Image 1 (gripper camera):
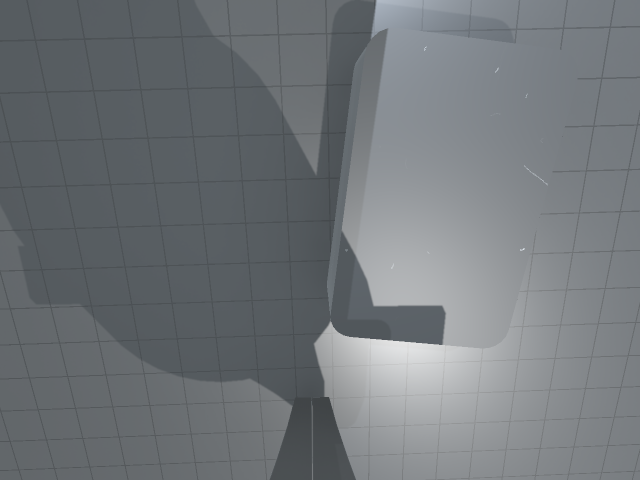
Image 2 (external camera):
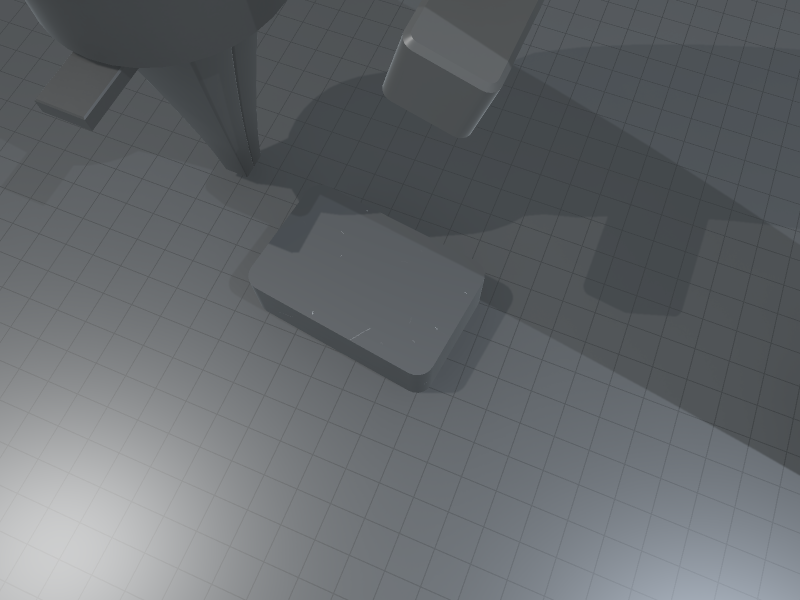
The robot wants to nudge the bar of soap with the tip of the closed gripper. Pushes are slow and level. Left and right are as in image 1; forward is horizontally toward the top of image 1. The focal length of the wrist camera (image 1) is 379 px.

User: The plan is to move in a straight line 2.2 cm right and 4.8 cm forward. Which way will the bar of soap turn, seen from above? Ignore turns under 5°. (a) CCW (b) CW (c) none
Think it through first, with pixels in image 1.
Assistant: The push goes from [312, 407] to [377, 284].
In image 1, it goes mostly up.
The center of mass is at [430, 199]. Projected to the push's height, it's at [423, 195].
The push's line passes through the center of mass.
Pushing up, through the center of mass, slides it with almost no turn.
Answer: c
